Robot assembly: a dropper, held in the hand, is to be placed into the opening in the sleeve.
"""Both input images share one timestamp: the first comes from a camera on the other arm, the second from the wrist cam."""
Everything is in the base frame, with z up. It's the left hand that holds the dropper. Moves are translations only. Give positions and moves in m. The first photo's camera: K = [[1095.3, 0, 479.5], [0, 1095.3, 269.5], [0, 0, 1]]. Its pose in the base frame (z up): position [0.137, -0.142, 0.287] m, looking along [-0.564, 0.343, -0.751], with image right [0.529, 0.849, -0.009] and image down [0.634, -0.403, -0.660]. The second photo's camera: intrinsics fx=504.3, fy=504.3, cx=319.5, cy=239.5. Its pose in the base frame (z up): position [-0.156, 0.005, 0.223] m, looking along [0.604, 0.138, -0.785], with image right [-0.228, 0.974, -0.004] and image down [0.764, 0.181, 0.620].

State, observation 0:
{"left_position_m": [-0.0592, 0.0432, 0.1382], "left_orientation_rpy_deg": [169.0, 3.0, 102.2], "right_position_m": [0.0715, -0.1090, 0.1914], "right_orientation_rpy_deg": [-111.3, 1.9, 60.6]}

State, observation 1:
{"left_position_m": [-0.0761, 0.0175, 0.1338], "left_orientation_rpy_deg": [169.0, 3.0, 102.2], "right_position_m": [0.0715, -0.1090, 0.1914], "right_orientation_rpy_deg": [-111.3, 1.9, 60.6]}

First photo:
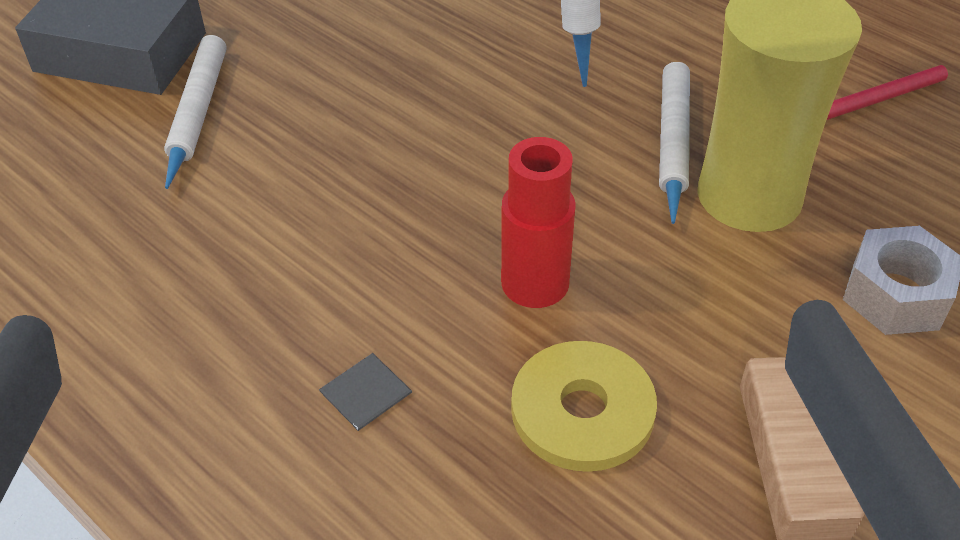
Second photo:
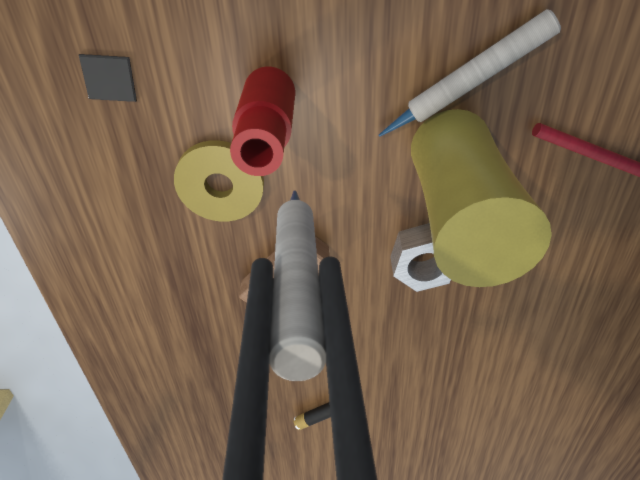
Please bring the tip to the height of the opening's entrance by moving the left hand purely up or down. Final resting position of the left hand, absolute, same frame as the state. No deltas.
[-0.0761, 0.0175, 0.1125]
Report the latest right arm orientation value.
[-111.3, 1.9, 60.6]
